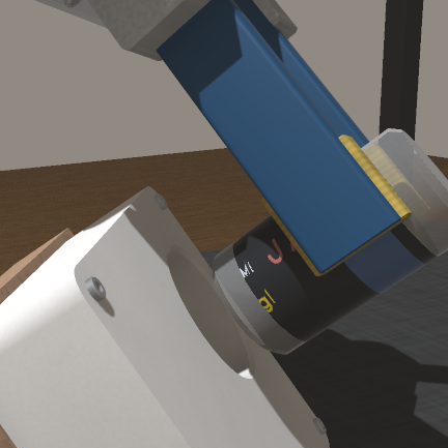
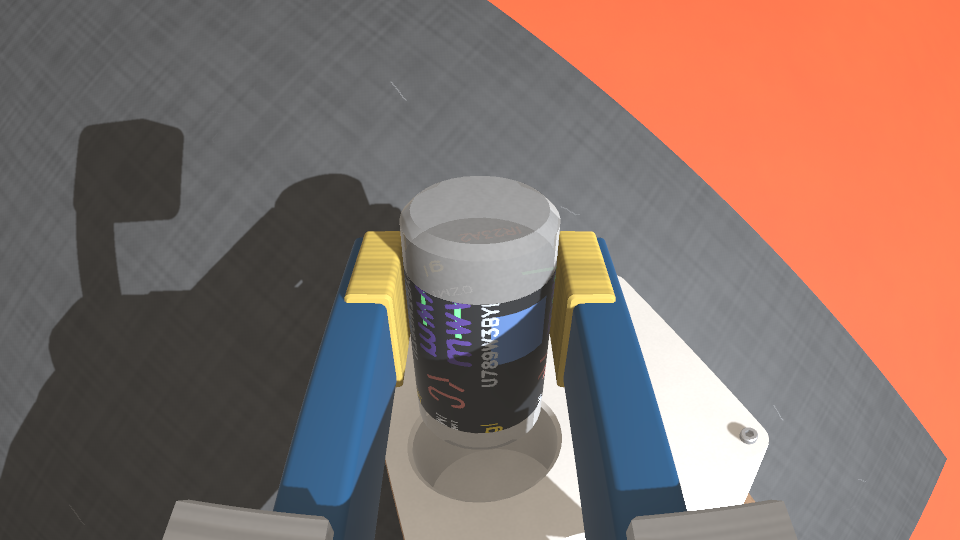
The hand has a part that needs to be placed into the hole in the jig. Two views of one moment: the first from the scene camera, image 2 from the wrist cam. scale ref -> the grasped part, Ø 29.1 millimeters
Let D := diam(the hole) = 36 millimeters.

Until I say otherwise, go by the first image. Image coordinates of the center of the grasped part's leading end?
[246, 307]

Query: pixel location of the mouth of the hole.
[211, 309]

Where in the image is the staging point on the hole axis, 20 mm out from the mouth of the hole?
[280, 268]

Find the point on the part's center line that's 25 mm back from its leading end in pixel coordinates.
[329, 249]

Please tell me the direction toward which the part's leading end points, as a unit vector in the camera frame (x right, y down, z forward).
[-0.70, 0.60, 0.39]

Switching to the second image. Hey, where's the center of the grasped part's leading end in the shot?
[479, 405]

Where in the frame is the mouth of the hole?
[483, 438]

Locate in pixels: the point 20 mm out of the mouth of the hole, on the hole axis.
[475, 380]

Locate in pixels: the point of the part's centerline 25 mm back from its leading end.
[479, 328]

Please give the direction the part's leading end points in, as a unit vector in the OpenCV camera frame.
[0.00, 0.81, 0.58]

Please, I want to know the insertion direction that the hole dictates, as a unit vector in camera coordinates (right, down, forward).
[0.10, 0.84, 0.53]

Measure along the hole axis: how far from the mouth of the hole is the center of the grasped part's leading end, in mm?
7.8 mm

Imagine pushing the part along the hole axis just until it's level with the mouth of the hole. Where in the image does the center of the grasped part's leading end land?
[483, 427]

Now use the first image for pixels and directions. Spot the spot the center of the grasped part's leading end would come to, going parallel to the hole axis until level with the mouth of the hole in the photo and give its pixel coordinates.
[219, 322]

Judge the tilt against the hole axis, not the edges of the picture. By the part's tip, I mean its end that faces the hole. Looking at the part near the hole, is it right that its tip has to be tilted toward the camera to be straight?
Yes

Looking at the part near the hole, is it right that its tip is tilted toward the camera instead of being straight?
No

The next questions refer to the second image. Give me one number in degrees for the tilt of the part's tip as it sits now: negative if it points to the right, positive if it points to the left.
+5°

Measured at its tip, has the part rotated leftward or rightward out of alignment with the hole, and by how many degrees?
Leftward, 5°
